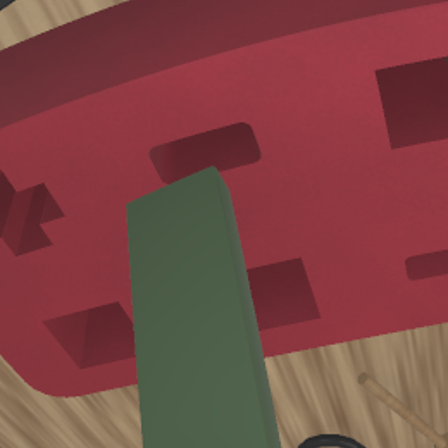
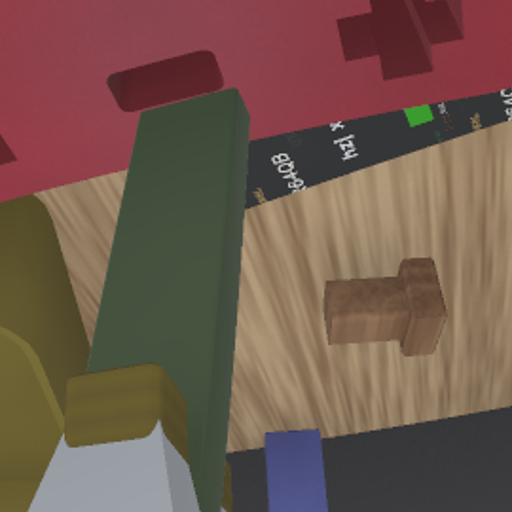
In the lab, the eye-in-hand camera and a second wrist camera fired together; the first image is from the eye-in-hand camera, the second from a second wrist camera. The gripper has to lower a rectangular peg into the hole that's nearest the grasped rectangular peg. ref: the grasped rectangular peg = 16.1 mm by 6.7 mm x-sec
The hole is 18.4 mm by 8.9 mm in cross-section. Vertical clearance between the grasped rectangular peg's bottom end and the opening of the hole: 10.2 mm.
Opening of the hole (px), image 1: (205, 154)
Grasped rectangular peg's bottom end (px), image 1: (177, 198)
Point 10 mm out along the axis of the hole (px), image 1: (204, 189)
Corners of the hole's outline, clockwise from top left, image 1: (145, 149), (249, 120), (264, 160), (164, 186)
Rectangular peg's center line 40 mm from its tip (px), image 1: (205, 405)
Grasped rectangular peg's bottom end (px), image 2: (194, 115)
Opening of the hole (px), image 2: (165, 81)
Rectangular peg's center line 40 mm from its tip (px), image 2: (164, 329)
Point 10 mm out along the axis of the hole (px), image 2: (165, 122)
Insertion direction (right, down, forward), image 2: [0.00, -0.84, 0.54]
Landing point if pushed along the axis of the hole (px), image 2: (192, 74)
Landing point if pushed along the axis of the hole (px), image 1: (179, 161)

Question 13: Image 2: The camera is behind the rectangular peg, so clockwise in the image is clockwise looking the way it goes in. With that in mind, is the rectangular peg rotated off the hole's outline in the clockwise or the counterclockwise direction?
It's rotated off in the counterclockwise direction.

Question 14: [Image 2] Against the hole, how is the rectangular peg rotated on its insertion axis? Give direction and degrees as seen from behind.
Anticlockwise 6°

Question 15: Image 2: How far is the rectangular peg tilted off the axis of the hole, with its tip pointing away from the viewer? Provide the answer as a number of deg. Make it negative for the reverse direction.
2

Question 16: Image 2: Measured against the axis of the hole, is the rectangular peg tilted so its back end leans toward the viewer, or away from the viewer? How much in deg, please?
Toward, 2°

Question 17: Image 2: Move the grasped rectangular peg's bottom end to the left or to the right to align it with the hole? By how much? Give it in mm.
Left, 4.5 mm

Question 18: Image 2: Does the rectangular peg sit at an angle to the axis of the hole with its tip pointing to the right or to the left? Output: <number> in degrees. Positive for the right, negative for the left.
7

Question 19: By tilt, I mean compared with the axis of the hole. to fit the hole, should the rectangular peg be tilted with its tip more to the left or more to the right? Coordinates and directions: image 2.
left

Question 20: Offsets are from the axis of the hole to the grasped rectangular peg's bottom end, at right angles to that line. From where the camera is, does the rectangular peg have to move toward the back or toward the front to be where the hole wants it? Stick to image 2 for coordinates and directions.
back

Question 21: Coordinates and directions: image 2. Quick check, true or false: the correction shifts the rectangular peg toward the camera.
False
